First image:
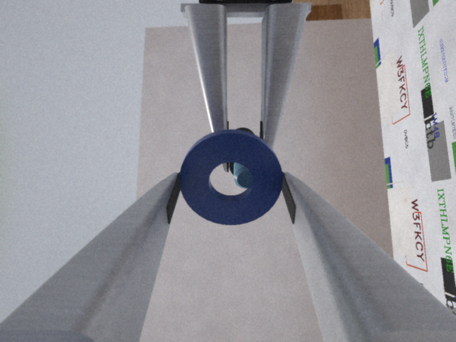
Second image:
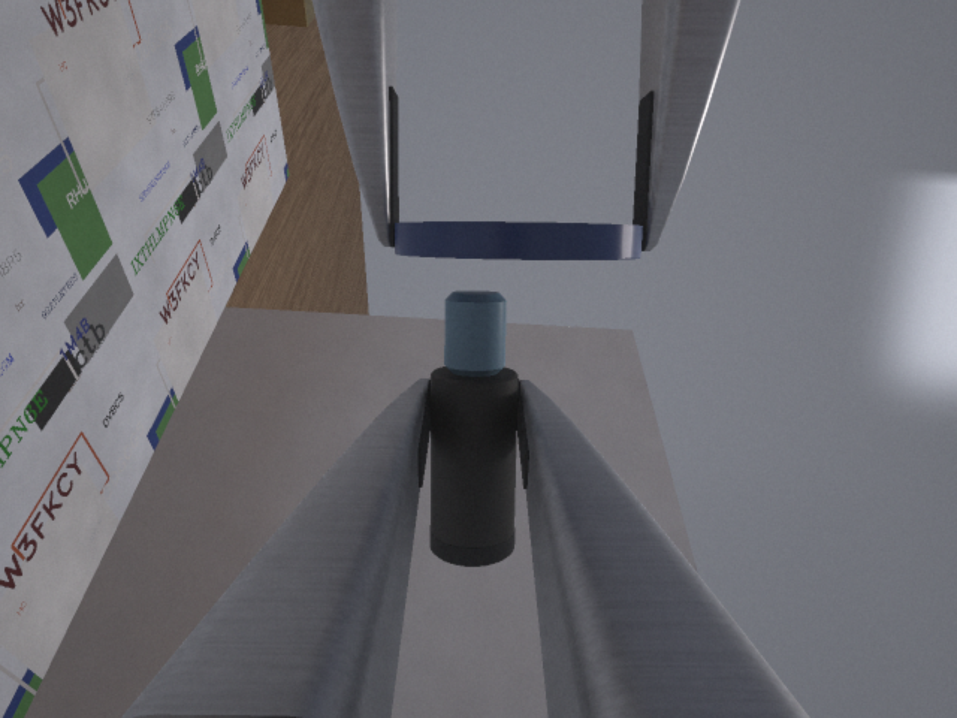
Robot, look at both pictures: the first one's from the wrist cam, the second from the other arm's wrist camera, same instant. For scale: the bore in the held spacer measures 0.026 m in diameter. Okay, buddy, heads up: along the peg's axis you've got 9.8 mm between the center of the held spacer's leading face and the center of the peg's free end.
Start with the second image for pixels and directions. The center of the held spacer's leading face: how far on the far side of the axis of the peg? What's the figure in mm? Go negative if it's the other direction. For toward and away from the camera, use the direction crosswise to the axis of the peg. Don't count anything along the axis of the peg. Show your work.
The second image: leading end at (516, 255), peg at (475, 292)
The first image: leading end at (230, 176), peg at (246, 179)
Let g be the gap along the axis, d the offset away from the second image's camera, and s the offset to the right in the second image
s ≈ 10.3 mm
In the second image it looks 9.3 mm out along the axis: 1.0 g + 0.07 d = 9.3
In the first image it looks -2.5 mm out along the axis: 0.48 g + 0.87 d - 0.13 s = -2.5
Solving: g = 9.8 mm, d = -6.7 mm
So: -6.7
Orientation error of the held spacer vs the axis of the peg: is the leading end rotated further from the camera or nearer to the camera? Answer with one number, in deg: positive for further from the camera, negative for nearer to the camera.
1
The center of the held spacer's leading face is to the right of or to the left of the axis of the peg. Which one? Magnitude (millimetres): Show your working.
Leading end at (516, 255), peg at (475, 292)
Gap along the axis ≈ 9.8 mm
Pushed straight on, it lands at (515, 294)
Its miss has a component of 39.9 px to the right
Scale that way ≈ 3.87 px/mm
Offset = 39.9 / 3.87 = 10.3 mm
So: 10.3 mm right
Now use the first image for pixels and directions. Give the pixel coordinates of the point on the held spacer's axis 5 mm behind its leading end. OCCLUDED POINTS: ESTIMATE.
(230, 180)
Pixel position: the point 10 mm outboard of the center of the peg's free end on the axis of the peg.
(247, 187)
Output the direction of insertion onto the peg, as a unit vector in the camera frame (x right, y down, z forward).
[0.01, -0.42, 0.91]
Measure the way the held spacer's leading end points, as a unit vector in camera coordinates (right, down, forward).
[0.00, -0.41, 0.91]
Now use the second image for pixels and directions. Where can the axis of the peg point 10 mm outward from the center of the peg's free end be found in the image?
(476, 254)
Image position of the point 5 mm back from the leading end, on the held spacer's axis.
(517, 235)
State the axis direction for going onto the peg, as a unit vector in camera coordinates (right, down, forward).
[-0.02, 0.99, 0.15]
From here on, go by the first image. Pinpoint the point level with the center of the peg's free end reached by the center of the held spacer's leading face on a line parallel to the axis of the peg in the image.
(230, 169)
